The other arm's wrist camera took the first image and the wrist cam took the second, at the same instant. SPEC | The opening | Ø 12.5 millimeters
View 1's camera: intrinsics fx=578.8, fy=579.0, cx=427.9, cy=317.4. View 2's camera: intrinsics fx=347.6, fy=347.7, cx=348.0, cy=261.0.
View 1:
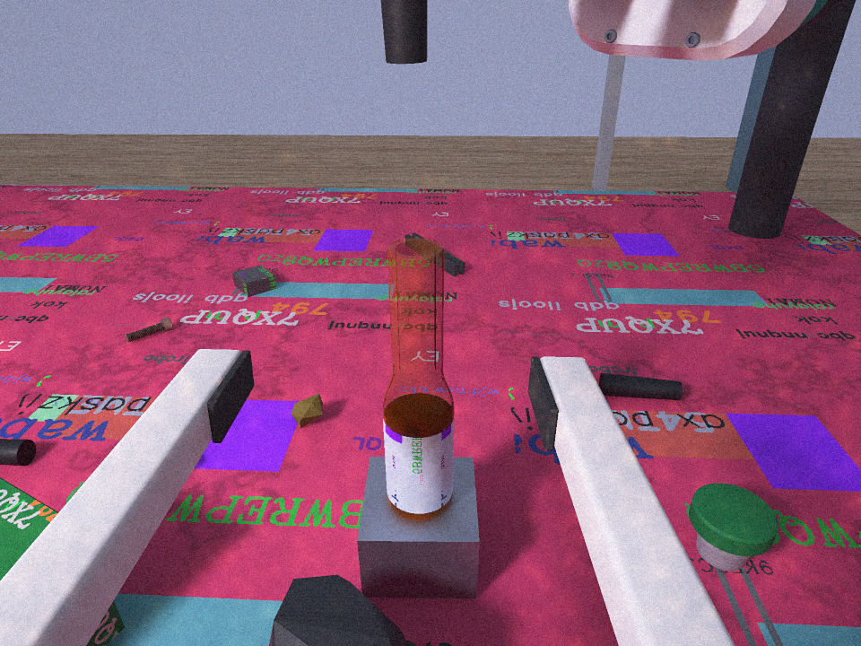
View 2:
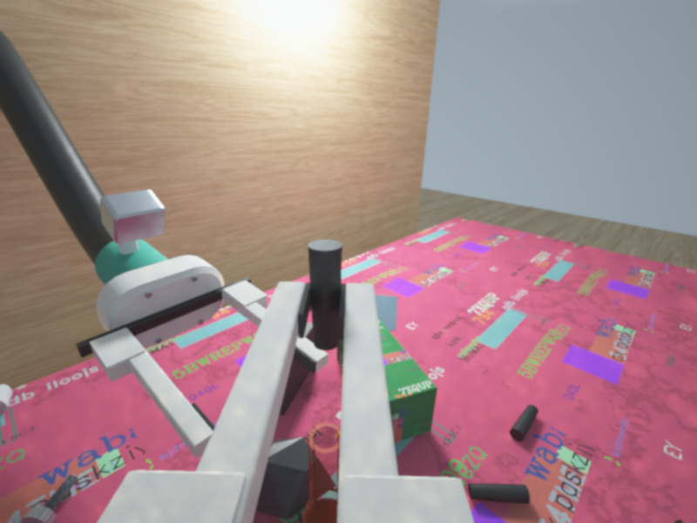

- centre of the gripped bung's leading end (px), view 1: (406, 61)
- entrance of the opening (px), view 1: (415, 247)
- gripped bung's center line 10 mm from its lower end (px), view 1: (404, 18)
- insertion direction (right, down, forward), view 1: [0.01, 0.88, 0.48]
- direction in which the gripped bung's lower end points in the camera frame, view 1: [0.02, 0.87, 0.50]
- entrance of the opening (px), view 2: (326, 437)
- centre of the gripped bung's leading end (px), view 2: (326, 343)
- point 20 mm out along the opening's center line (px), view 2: (325, 405)
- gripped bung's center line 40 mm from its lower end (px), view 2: (325, 254)
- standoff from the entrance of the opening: 52.9 mm
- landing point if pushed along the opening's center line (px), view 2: (326, 433)
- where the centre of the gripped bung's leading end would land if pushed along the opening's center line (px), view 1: (410, 249)

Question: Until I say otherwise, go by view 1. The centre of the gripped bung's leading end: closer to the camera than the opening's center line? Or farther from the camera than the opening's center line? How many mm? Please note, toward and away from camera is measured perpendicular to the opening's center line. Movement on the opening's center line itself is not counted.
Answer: closer, 1.0 mm

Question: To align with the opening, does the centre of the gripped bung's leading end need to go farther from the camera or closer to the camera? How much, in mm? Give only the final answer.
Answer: farther, 1.0 mm

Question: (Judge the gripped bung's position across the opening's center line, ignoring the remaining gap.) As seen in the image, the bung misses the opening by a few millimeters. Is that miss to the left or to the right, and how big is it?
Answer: To the left, 1.6 mm

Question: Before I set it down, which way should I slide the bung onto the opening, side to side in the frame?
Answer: Right

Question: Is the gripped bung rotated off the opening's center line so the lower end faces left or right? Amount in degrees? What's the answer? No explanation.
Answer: right, 1.1°

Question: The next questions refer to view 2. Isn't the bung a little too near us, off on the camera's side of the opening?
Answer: No

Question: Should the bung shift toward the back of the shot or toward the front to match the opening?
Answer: Toward the front
